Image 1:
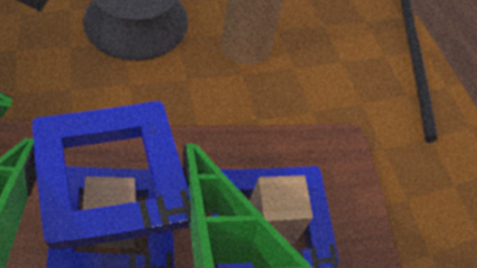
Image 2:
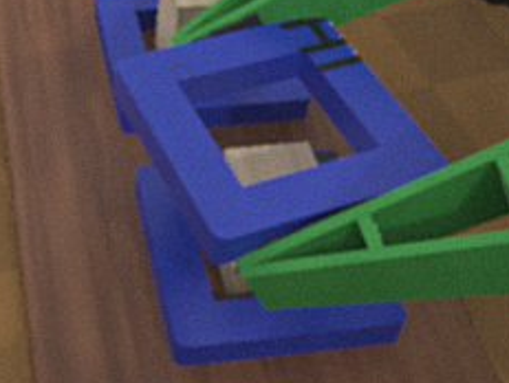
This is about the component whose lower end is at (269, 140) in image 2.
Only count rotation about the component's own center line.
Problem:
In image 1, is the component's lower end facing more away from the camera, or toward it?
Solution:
away
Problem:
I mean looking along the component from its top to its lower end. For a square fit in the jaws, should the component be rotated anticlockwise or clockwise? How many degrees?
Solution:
13 deg clockwise
